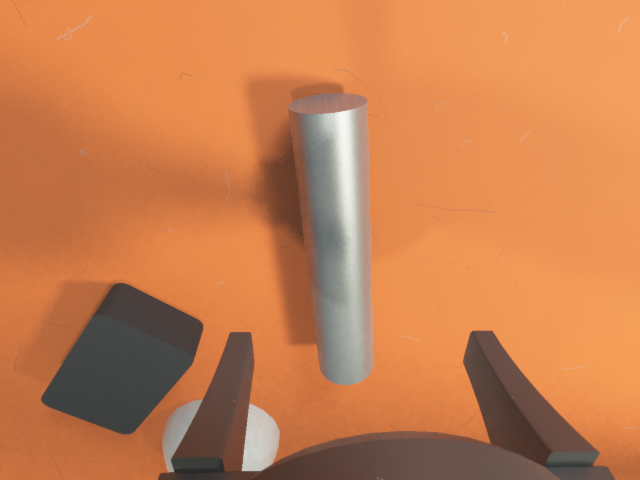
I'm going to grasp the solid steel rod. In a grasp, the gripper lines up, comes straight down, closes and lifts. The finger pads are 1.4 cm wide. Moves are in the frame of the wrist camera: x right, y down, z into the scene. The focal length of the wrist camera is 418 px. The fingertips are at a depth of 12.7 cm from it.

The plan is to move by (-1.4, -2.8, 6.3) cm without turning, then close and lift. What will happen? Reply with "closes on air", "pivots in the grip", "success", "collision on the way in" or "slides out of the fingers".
success

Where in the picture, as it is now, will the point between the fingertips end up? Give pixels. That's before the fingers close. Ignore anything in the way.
(316, 250)

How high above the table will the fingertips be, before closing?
0.8 cm

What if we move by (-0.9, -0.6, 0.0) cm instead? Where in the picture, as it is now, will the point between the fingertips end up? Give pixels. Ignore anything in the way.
(330, 326)

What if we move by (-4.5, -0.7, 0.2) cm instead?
(215, 323)

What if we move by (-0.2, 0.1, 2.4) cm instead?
(348, 333)

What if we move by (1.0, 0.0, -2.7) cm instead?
(413, 375)

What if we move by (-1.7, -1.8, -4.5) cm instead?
(296, 311)

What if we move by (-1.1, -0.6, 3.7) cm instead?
(322, 307)

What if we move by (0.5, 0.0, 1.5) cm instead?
(369, 335)

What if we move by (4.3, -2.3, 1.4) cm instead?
(484, 268)
